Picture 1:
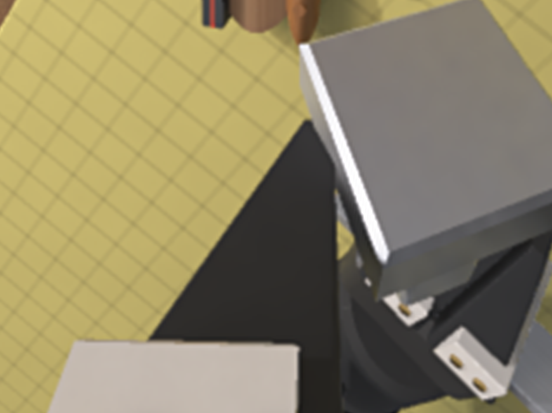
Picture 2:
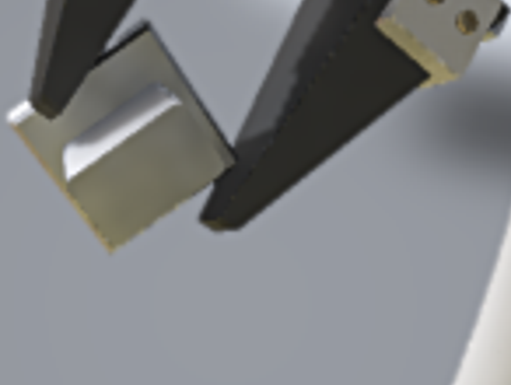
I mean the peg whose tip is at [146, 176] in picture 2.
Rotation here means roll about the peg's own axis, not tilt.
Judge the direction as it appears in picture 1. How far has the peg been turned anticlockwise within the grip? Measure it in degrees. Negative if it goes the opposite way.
20

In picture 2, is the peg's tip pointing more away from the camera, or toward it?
Toward

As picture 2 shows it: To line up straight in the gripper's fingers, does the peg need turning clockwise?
No

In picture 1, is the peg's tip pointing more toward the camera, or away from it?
Away
